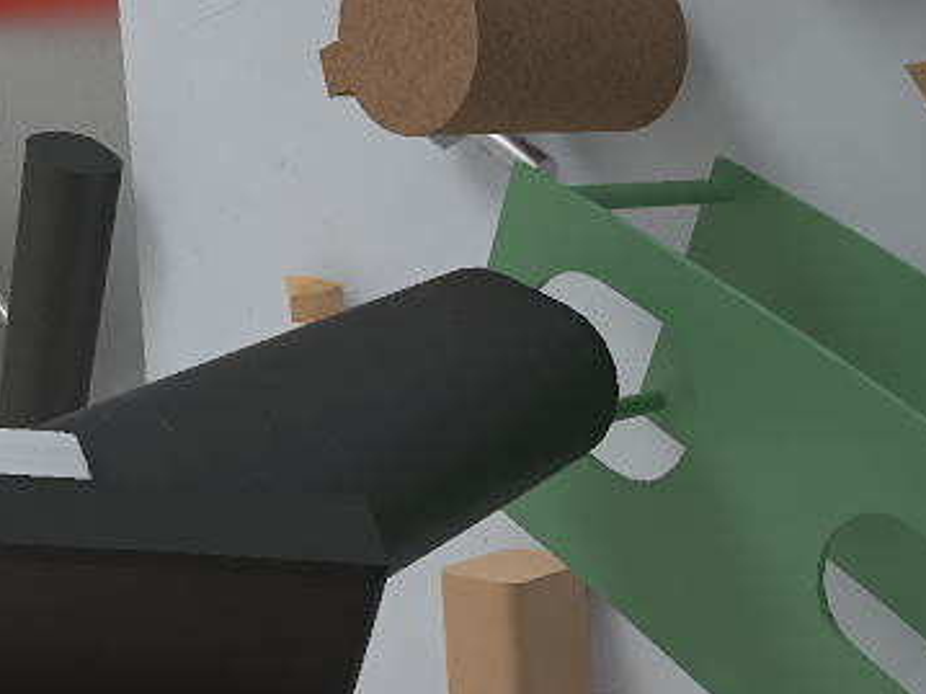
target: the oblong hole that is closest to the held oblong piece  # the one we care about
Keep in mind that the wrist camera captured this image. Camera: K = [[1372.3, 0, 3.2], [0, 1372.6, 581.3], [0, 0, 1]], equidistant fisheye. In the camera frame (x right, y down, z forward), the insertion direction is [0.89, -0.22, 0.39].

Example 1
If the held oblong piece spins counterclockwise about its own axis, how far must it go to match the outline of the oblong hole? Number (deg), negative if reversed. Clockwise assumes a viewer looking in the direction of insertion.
-1

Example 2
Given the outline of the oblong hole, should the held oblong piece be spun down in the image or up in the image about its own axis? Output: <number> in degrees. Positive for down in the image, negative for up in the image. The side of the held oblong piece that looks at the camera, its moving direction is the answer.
1

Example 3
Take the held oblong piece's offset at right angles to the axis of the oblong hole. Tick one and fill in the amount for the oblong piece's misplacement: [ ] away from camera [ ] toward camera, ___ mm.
Away from camera, 6.2 mm

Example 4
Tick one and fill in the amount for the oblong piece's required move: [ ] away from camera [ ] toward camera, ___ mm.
Toward camera, 6.2 mm

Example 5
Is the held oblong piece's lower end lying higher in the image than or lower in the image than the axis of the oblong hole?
Higher

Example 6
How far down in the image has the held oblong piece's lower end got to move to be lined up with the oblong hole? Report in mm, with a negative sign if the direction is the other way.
4.7

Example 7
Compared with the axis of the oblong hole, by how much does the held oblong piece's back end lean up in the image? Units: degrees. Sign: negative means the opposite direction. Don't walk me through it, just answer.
-9

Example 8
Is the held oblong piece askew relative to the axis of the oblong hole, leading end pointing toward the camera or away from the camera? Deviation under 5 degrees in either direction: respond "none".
Away

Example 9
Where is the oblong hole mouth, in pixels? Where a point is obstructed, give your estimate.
(600, 375)

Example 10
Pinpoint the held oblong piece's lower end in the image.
(513, 364)

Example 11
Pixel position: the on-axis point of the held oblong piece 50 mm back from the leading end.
(339, 448)

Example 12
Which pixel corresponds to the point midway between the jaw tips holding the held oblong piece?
(3, 542)

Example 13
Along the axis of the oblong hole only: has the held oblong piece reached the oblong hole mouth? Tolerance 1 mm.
No

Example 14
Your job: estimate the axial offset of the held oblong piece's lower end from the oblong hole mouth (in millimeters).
14.6 mm

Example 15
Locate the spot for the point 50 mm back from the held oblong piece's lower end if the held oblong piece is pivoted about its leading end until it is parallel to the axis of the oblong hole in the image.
(282, 407)

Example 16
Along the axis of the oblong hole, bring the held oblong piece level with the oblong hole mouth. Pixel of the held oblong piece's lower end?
(569, 354)
